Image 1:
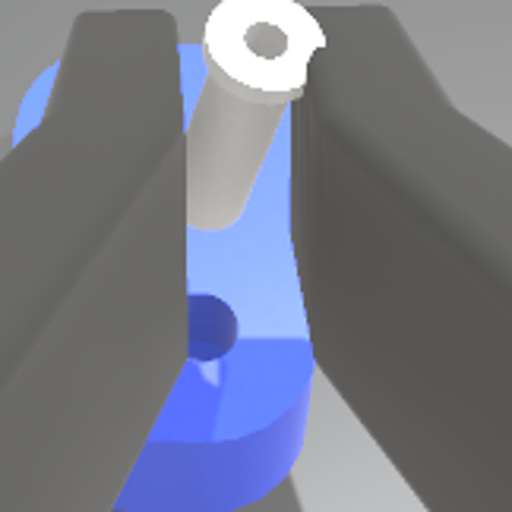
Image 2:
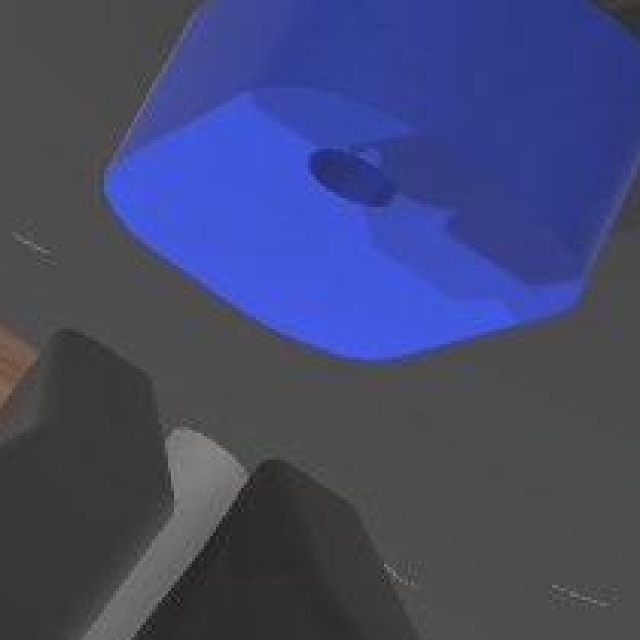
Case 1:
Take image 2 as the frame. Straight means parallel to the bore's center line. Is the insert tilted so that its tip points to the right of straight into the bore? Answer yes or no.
yes
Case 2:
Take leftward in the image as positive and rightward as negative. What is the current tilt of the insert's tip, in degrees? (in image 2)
-11°
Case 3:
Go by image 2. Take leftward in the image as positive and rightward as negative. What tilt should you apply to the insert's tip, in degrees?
11°
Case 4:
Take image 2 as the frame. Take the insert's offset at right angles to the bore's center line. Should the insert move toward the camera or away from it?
away
